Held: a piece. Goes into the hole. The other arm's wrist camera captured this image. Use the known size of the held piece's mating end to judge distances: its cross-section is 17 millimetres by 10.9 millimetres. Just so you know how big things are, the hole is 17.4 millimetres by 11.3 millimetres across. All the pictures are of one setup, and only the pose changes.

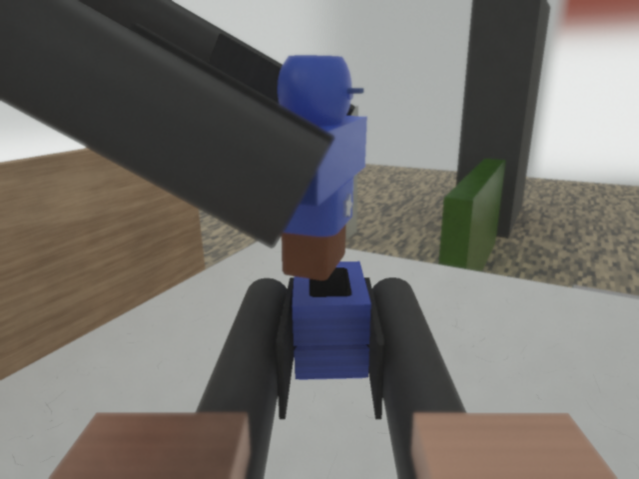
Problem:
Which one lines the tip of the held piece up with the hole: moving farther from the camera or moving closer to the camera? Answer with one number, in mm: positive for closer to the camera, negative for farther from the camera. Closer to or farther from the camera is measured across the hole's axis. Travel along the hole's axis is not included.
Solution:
-13.0
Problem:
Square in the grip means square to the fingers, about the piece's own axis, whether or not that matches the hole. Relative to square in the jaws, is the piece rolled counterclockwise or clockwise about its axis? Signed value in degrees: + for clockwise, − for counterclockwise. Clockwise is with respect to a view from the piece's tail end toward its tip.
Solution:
9.9
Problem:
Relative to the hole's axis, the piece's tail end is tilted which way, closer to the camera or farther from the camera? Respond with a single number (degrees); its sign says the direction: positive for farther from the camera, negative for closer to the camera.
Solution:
2.0
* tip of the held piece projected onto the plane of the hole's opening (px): [315, 305]

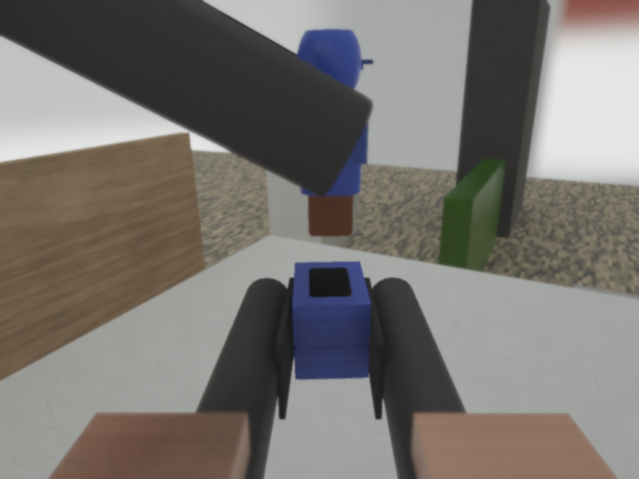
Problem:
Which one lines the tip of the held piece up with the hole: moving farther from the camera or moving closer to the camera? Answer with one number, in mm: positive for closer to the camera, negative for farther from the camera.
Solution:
0.0
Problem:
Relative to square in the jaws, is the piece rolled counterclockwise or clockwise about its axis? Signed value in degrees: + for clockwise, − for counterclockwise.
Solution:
0.0
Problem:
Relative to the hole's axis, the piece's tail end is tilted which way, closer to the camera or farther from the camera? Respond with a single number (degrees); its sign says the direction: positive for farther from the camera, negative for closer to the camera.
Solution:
0.0
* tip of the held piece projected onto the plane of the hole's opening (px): [329, 281]

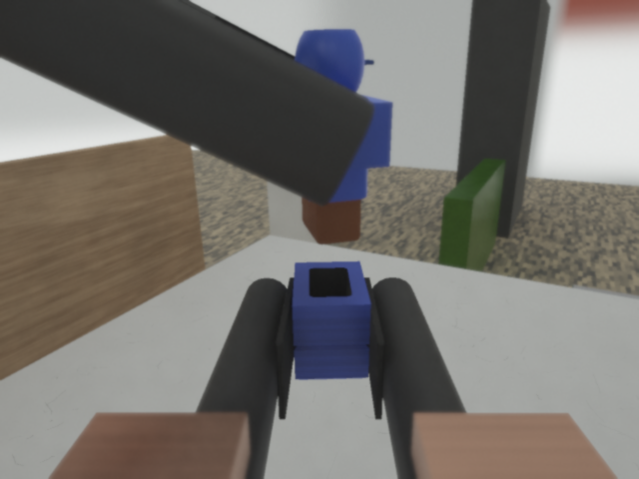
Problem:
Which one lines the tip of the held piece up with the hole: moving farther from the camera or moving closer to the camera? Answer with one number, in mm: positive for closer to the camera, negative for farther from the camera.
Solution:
-4.0
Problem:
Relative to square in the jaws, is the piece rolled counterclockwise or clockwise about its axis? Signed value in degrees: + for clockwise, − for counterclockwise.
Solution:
-14.0
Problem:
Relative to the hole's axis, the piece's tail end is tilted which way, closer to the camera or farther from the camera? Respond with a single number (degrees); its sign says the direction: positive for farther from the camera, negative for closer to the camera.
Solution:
-0.4
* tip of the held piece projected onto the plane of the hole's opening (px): [330, 288]
